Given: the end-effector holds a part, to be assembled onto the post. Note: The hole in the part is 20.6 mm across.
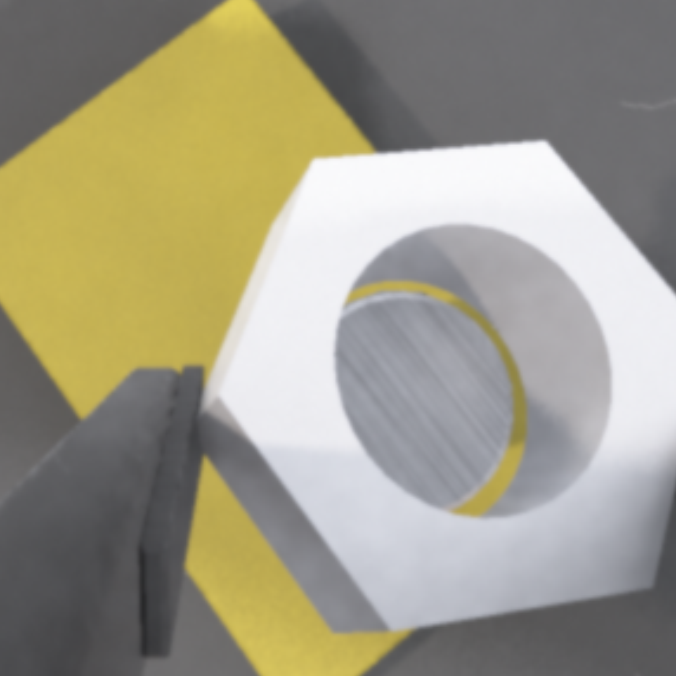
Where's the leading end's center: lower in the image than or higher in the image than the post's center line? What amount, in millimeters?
0 mm

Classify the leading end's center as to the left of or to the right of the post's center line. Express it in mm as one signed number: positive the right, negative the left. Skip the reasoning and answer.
0

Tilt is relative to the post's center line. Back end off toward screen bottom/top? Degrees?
Toward screen top, 9.3°

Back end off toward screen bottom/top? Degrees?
Toward screen top, 9.3°

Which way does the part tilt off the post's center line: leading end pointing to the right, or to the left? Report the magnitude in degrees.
Left, 11.9°

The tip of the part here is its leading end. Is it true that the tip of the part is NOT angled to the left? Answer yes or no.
no

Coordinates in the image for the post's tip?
(403, 404)

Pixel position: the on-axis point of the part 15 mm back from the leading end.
(466, 369)

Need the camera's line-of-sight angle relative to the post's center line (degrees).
4.3°

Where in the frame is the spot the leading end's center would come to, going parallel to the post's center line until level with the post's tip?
(403, 403)
